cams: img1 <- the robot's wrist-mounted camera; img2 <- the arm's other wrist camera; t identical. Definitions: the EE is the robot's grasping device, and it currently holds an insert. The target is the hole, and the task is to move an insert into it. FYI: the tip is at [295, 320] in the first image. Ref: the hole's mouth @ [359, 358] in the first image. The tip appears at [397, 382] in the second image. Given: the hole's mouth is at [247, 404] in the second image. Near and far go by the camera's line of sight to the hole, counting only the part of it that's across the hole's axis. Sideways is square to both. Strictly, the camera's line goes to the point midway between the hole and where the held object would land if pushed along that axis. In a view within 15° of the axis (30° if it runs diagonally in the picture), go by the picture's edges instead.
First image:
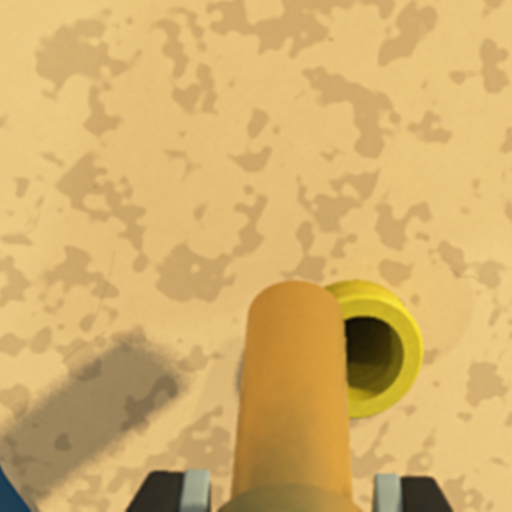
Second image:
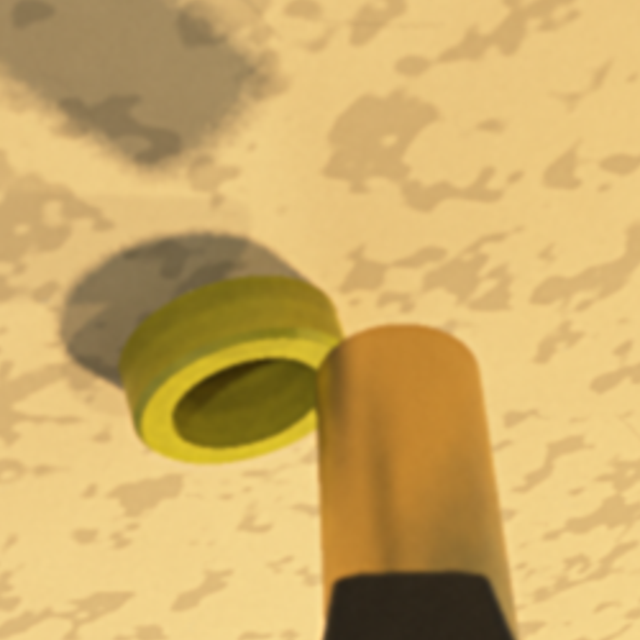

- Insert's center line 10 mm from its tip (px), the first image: [293, 404]
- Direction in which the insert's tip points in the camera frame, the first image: [0.01, -0.45, 0.89]
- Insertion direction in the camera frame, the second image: [-0.26, -0.76, 0.59]
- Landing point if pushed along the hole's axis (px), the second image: [366, 303]
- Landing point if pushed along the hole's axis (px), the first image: [285, 298]
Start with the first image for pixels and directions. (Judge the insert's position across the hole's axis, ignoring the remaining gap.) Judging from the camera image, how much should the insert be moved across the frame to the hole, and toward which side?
3.4 mm toward the right
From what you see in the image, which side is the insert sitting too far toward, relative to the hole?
The left
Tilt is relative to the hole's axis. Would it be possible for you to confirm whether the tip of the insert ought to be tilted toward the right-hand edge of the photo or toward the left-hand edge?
It ought to be tilted toward the left-hand edge.
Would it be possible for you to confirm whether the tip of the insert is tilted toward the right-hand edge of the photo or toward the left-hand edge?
It is tilted toward the right-hand edge.
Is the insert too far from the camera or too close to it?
Too close to the camera, by 8.7 mm.
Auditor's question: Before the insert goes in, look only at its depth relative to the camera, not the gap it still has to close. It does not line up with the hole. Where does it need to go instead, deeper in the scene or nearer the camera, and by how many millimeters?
Deeper in the scene, 8.7 mm
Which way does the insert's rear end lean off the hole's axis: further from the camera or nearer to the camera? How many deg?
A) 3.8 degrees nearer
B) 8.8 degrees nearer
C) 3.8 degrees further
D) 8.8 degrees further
D
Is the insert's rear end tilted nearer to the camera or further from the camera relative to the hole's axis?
Further
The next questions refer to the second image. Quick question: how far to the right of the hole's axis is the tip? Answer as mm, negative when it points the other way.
7.5
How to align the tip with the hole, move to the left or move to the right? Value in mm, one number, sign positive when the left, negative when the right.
7.5
